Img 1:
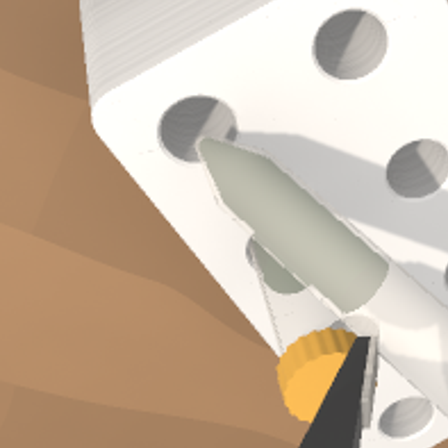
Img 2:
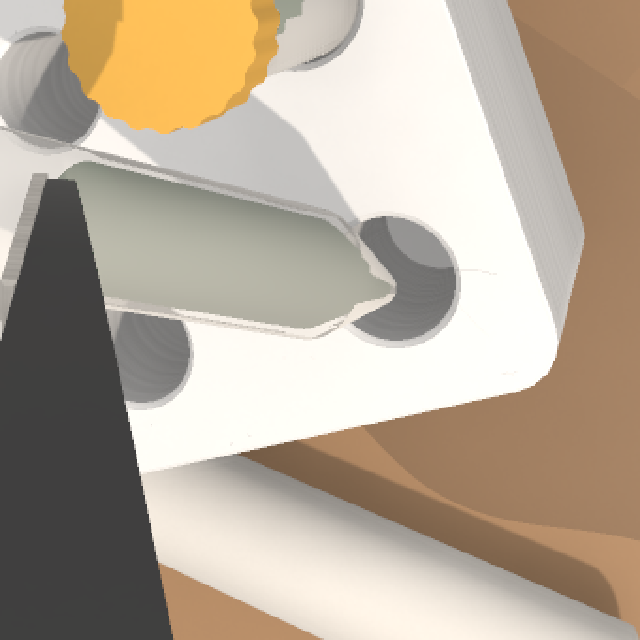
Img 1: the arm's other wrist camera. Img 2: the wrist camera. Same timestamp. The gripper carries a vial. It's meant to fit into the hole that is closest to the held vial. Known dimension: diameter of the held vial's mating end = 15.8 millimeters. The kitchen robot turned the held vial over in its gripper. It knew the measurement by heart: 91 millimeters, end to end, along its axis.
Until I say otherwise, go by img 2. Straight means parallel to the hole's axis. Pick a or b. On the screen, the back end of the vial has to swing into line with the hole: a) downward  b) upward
a
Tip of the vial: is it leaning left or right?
Right.
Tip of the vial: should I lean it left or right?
Left.
